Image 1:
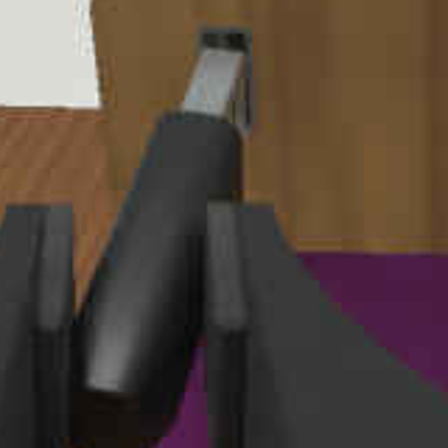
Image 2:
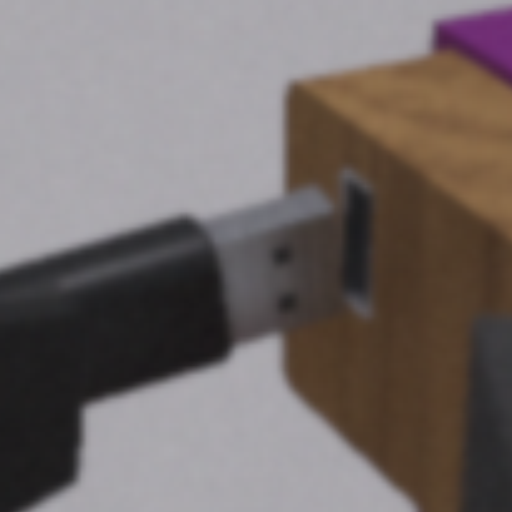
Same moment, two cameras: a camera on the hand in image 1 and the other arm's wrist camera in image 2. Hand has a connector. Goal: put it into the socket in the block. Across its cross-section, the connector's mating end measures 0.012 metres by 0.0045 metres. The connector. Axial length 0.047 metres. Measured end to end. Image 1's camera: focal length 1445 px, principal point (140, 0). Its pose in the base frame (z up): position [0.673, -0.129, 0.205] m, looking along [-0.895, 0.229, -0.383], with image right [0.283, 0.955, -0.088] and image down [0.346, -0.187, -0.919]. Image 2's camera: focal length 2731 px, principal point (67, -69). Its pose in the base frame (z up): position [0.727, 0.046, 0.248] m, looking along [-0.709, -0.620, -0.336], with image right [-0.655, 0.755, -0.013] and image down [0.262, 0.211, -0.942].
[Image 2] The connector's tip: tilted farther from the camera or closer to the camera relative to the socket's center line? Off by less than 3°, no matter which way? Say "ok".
closer
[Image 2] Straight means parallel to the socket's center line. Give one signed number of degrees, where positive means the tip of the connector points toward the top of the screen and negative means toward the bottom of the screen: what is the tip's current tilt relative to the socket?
5
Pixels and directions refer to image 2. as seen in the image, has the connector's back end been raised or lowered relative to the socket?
it's been lowered.
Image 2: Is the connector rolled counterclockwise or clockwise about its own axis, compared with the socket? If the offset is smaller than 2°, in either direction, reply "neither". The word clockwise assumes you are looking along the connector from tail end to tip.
clockwise
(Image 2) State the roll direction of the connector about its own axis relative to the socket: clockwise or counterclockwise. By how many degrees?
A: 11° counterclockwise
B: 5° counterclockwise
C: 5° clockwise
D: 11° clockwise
C
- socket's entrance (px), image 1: (226, 82)
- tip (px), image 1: (224, 93)
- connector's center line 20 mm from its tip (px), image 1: (181, 214)
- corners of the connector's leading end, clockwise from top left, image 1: (203, 46), (245, 51), (244, 140), (205, 134)
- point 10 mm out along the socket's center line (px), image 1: (217, 125)
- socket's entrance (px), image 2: (356, 243)
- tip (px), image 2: (332, 249)
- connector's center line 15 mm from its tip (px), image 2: (181, 295)
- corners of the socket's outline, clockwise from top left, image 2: (345, 173), (370, 193), (367, 312), (342, 291)
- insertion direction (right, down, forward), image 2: [0.91, -0.15, 0.38]
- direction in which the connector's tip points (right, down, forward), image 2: [0.94, -0.26, 0.21]
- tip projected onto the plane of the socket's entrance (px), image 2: (356, 244)
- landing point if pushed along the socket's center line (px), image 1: (226, 83)
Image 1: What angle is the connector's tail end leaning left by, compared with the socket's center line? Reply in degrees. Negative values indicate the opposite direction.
5
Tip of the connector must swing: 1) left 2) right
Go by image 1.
1
